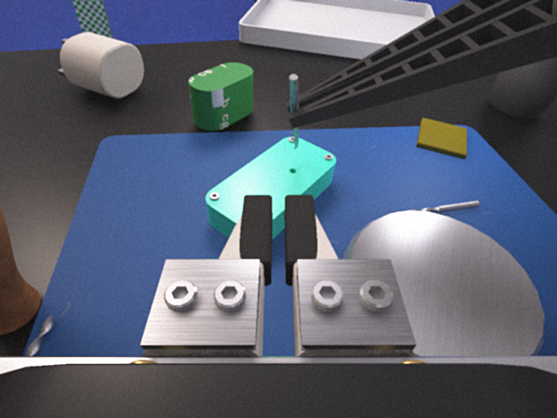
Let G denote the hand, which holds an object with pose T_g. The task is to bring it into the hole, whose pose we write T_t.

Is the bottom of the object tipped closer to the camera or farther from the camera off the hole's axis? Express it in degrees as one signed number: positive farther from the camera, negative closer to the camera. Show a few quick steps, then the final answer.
If it were straight, the object would be seen about 55° from end-on
It's seen about 29° from end-on
Its tail end leans 55 - 29 = 26° closer to the camera, so its bottom points farther from the camera
Final answer: +26
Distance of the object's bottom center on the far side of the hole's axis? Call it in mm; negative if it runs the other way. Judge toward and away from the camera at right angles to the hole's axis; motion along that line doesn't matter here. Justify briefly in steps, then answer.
Bottom at [296, 147], hole at [292, 170]
Gap along the axis ≈ 7.0 mm
Pushed straight in, it lands at [294, 157]
Its miss has a component of 13.7 px farther from the camera
Scale that way ≈ 1.09 px/mm
Offset = 13.7 / 1.09 = 12.6 mm
Final answer: +12.6
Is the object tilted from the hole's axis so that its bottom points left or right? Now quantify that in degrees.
right, 4 degrees
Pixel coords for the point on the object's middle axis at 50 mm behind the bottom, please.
[293, 90]
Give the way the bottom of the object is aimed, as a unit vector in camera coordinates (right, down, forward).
[0.07, 0.32, 0.95]
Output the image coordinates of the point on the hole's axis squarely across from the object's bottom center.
[293, 160]
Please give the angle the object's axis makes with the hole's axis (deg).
27 degrees
